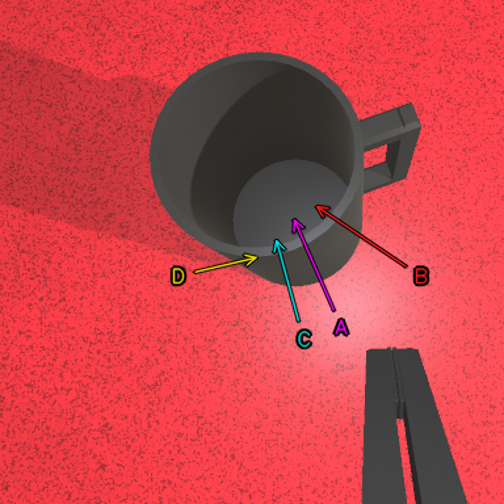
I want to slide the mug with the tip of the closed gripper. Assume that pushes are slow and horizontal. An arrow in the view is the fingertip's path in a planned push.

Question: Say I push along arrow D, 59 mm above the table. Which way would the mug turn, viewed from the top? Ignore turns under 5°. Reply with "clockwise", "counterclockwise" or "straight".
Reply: counterclockwise
